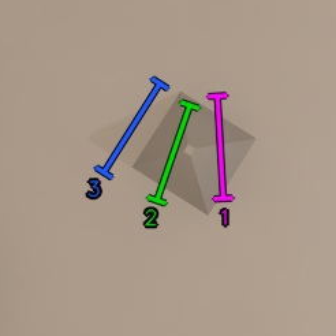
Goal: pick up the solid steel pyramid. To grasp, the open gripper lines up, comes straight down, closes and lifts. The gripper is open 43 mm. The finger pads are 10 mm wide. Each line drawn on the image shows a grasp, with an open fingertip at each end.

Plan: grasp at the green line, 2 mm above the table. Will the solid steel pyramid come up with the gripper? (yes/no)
no
